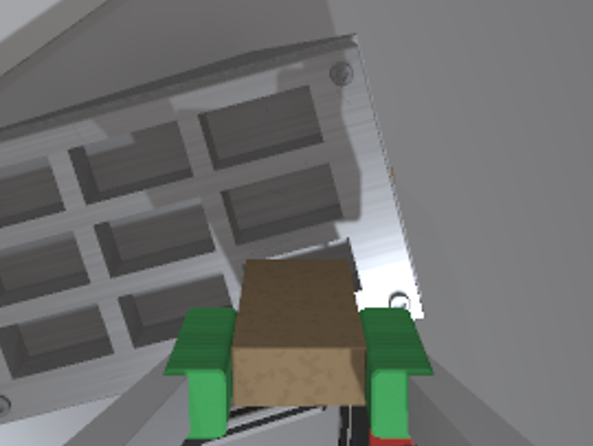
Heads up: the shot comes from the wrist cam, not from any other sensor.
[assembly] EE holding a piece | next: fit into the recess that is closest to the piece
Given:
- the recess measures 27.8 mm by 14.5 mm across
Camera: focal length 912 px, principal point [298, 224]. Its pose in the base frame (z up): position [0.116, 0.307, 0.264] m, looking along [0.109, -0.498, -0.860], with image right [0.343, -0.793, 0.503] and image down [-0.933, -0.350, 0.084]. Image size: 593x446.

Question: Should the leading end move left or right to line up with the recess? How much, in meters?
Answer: right, 0.0015 m
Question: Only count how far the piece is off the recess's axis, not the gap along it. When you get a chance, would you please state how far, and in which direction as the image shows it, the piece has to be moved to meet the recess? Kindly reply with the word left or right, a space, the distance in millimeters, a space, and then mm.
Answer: right 1.5 mm
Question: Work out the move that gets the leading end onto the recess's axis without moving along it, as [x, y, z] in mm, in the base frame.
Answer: [0.7, -1.1, 0.7]
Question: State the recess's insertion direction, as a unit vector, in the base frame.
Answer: [0.33, -0.39, -0.86]
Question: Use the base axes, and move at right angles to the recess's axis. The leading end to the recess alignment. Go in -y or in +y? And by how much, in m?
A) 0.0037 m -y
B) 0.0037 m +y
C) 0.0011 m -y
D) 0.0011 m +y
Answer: C
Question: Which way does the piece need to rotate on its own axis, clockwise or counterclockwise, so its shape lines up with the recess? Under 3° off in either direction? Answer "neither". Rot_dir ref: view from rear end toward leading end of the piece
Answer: counterclockwise
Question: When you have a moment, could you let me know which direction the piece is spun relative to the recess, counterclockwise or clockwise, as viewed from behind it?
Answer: Clockwise
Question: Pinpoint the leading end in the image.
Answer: [296, 281]
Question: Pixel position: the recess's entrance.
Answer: [302, 277]
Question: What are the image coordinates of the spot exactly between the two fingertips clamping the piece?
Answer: [298, 336]
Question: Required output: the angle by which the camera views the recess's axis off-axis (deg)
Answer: 18°
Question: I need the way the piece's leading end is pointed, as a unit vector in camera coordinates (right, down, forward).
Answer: [-0.01, -0.25, 0.97]
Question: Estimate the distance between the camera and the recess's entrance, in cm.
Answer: 23.1 cm
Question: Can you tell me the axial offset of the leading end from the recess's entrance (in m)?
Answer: 0.0023 m
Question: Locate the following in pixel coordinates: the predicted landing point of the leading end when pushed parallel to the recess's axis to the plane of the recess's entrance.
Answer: [296, 278]
